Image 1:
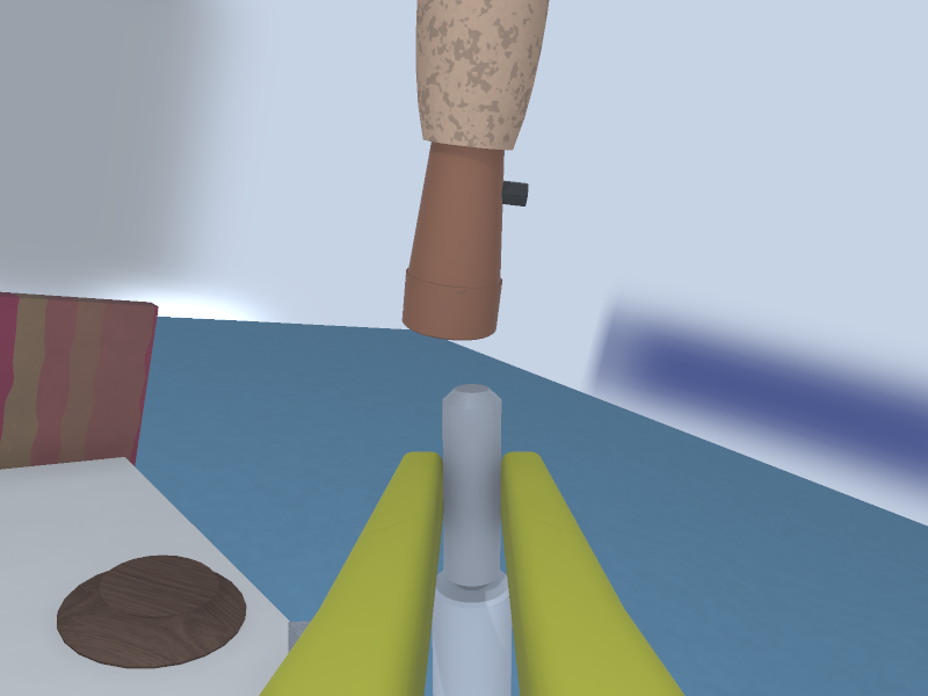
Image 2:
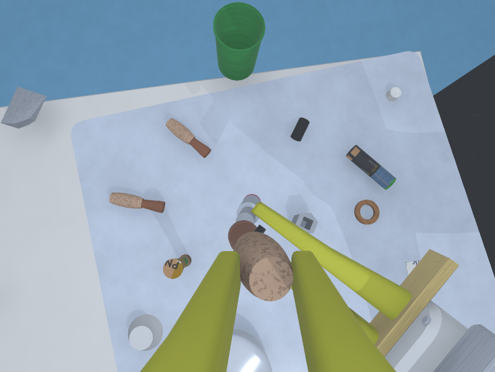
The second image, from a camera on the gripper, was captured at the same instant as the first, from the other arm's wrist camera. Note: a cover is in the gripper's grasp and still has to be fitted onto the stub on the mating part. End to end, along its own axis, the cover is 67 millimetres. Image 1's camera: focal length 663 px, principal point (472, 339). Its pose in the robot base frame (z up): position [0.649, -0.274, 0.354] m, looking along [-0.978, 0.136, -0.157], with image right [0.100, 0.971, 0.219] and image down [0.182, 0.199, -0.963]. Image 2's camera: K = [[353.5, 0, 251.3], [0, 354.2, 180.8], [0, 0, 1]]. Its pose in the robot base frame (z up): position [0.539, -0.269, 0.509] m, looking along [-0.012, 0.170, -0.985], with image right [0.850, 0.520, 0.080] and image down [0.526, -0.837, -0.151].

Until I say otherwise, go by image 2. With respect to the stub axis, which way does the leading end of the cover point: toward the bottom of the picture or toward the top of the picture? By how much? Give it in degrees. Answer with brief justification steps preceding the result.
Leading end at (243, 235)
50 mm back along its center line: (261, 263)
If it were straight, that would be at (234, 264)
The difference has a component of 0.2 px toward the top of the picture
At about 2.98 px/mm, that's 0.2 / 2.98 = 0.1 mm
Its back end leans asin(0.1 / 50) = 0° that way
=> 0°
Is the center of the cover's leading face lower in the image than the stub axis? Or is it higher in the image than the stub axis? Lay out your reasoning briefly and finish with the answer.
Leading end at (243, 235), stub at (244, 222)
Gap along the axis ≈ 10.8 mm
Pushed straight on, it lands at (244, 231)
Its miss has a component of 8.7 px toward the bottom of the picture
Scale that way ≈ 1.98 px/mm
Offset = 8.7 / 1.98 = 4.4 mm
=> lower
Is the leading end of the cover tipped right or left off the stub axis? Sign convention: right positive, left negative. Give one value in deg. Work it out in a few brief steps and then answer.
Leading end at (243, 235)
50 mm back along its center line: (261, 263)
If it were straight, that would be at (234, 264)
The difference has a component of 26.8 px right
At about 3.0 px/mm, that's 26.8 / 3.0 = 8.9 mm
Its back end leans asin(8.9 / 50) = 10° that way, so its leading end points left
=> -10
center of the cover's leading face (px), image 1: (449, 325)
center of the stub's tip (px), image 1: (472, 388)
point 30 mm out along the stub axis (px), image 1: (472, 199)
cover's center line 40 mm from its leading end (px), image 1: (478, 46)
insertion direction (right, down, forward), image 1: [0.00, 0.98, 0.18]
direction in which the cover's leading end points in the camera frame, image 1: [-0.11, 0.94, 0.32]
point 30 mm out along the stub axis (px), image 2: (240, 233)
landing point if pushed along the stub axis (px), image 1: (449, 392)
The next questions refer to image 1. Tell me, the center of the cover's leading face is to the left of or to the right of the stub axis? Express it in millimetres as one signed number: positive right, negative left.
-3.6
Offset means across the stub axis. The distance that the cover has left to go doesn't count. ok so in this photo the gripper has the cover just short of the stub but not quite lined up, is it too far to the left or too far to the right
too far to the left
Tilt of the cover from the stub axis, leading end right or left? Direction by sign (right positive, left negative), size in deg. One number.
-6
